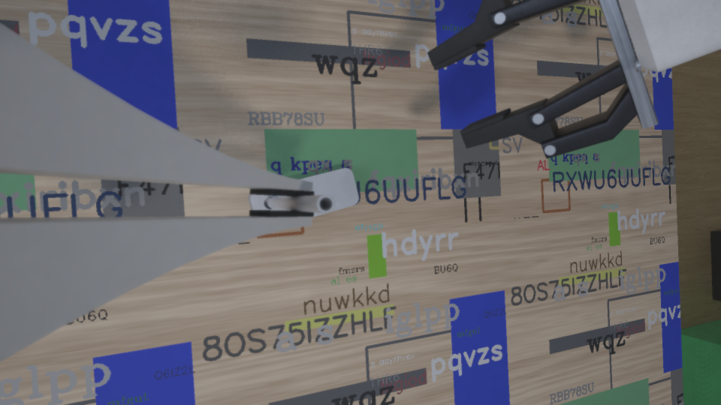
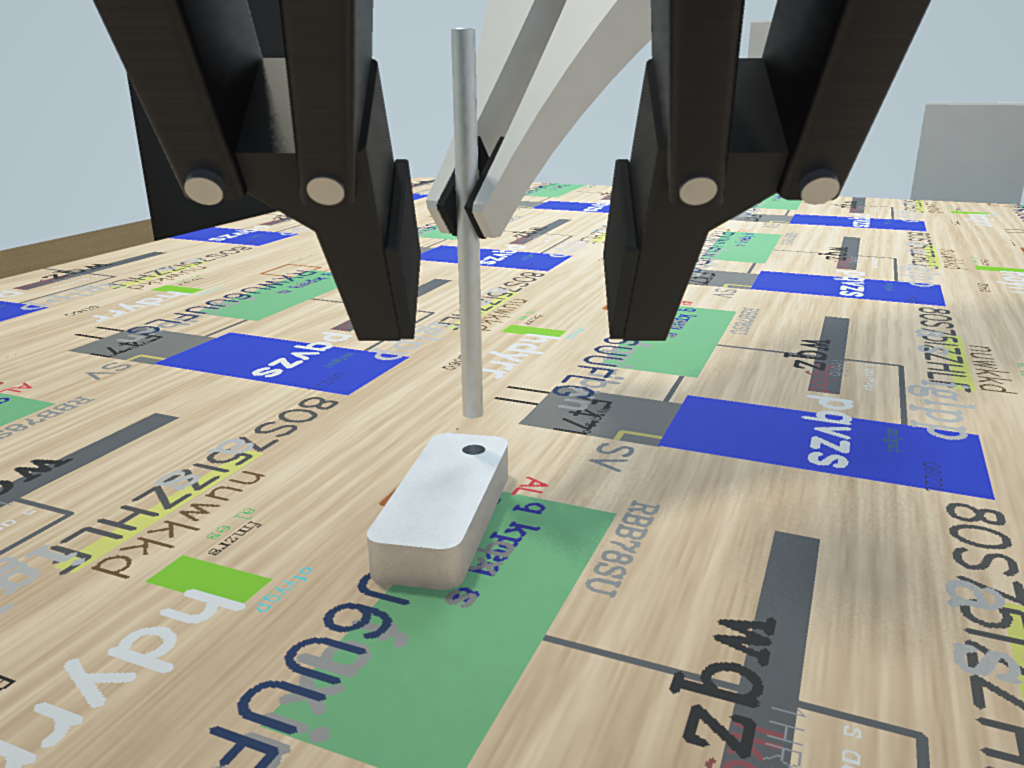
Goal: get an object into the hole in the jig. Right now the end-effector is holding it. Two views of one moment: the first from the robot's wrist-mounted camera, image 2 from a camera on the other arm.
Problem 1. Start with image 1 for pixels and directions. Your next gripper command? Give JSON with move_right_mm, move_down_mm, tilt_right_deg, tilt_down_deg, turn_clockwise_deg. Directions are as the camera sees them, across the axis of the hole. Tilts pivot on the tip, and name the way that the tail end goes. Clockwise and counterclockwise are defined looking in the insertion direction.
{"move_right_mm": 0.1, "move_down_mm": 0.0, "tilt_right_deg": 0, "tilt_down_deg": 0, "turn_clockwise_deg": 0}
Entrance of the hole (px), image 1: [270, 203]
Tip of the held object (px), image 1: [273, 203]
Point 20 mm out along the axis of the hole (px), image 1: [275, 203]
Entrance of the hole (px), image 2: [473, 449]
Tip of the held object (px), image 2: [473, 414]
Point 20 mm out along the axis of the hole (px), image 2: [472, 389]
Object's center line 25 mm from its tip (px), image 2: [470, 335]
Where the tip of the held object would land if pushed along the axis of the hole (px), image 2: [474, 449]
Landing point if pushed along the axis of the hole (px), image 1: [269, 203]
